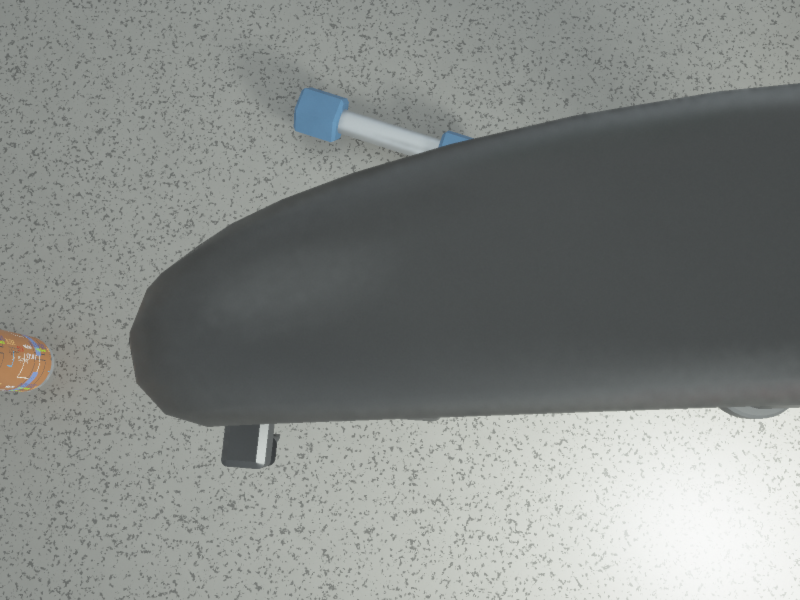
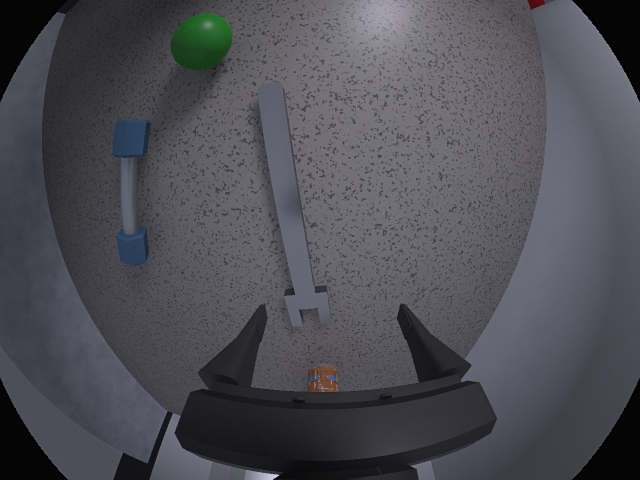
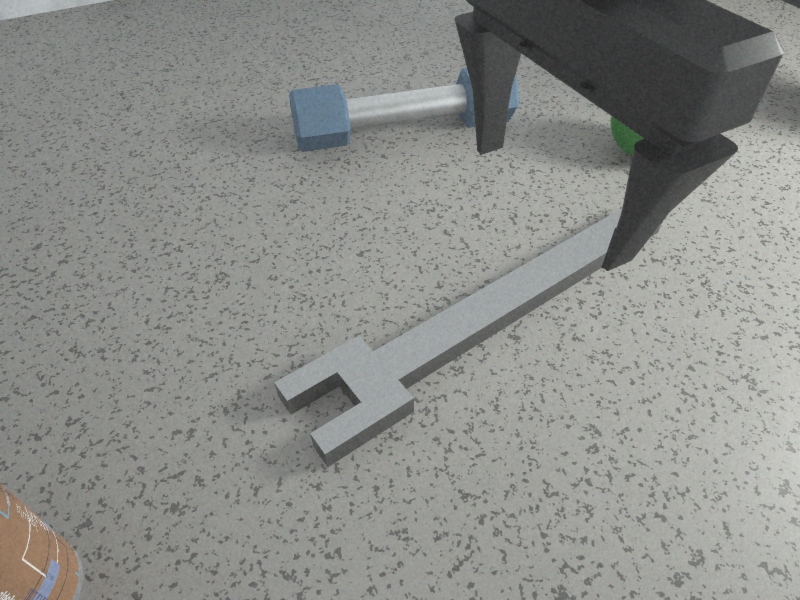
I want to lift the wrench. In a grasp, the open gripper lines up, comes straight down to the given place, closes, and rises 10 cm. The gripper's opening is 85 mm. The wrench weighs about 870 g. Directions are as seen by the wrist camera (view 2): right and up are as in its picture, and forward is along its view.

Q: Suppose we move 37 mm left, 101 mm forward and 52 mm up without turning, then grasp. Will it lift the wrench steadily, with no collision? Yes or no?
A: Yes

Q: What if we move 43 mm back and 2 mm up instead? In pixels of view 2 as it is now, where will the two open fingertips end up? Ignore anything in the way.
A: (244, 335) and (428, 332)

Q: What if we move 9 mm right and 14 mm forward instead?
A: (283, 305) and (403, 303)
